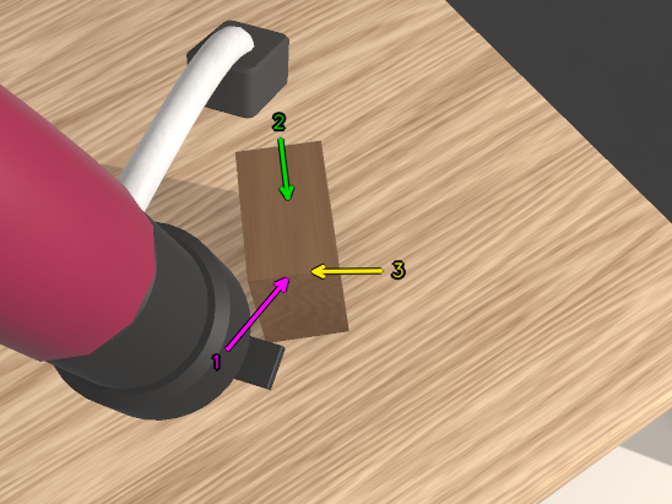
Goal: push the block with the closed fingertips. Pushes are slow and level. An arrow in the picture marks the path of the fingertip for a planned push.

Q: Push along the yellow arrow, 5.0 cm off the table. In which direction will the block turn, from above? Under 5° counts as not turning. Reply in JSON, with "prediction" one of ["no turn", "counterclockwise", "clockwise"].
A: {"prediction": "clockwise"}
